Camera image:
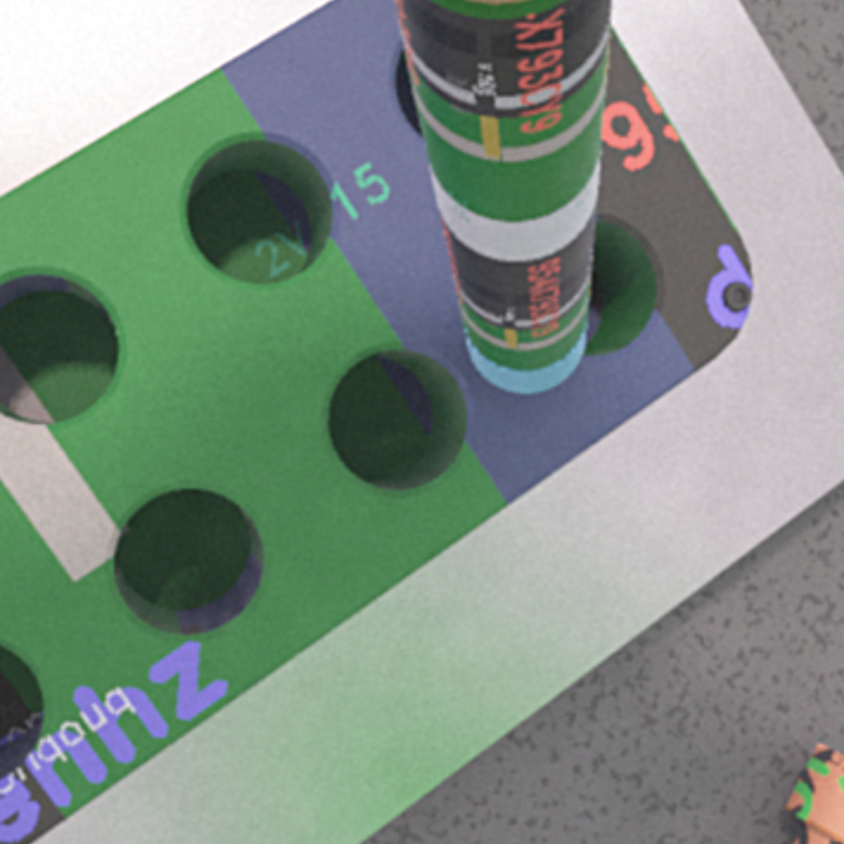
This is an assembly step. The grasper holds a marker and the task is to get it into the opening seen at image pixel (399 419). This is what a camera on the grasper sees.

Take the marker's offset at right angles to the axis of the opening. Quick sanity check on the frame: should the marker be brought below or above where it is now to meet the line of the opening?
Below

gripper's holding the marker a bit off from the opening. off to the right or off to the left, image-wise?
to the right

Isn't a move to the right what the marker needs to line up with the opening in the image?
No

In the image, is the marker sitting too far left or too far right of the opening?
Right

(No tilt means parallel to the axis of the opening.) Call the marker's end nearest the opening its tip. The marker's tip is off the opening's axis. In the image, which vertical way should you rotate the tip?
Up

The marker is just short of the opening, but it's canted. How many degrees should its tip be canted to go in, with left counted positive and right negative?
+15.2°
